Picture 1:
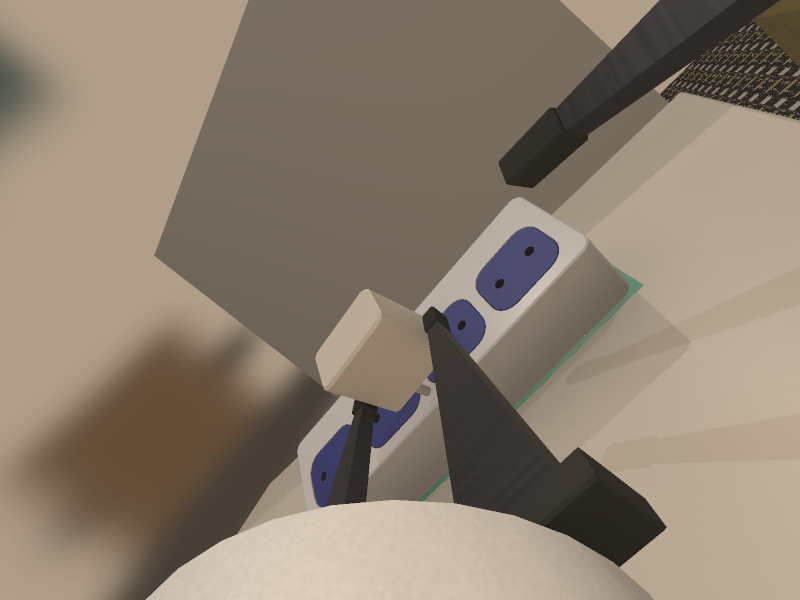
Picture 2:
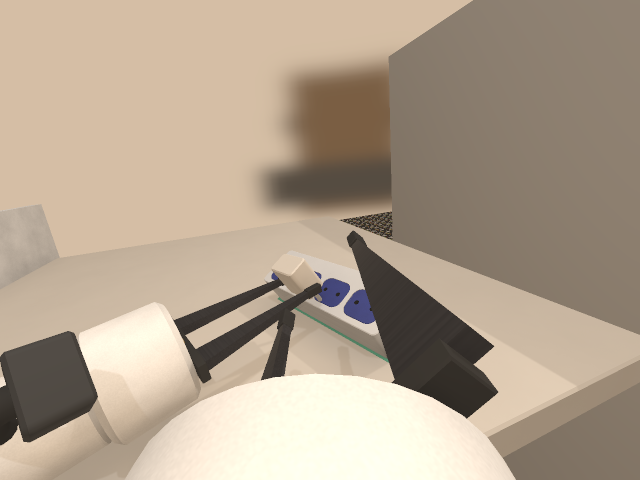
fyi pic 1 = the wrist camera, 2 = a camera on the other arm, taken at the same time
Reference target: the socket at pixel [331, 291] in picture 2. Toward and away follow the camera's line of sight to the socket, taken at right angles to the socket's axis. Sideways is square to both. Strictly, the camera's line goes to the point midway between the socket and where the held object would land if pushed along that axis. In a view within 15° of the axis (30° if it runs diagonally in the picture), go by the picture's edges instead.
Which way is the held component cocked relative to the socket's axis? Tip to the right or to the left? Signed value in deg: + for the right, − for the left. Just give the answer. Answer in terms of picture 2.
1.2
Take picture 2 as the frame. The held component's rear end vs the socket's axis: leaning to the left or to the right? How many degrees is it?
Left, 1.2°
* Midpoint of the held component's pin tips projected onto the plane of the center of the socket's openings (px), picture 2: (315, 298)
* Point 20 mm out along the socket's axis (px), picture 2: (322, 279)
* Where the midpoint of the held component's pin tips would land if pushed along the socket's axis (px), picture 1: (443, 377)
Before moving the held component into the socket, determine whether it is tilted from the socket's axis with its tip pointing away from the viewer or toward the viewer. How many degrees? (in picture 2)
Toward, 3.5°
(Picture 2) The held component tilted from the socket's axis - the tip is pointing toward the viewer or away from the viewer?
Toward
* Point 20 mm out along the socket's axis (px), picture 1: (419, 323)
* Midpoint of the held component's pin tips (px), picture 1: (441, 376)
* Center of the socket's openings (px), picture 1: (448, 339)
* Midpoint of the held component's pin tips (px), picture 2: (315, 297)
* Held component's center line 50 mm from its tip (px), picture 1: (350, 340)
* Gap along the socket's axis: 2 mm
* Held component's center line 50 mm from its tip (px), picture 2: (288, 265)
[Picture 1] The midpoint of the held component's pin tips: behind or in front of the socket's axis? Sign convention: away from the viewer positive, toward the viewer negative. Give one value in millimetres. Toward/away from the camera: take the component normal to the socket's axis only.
-9
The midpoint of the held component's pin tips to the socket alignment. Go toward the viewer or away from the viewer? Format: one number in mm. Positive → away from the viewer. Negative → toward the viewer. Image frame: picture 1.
9
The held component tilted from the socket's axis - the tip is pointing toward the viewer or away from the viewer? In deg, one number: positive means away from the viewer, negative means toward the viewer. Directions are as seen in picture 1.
-1.4
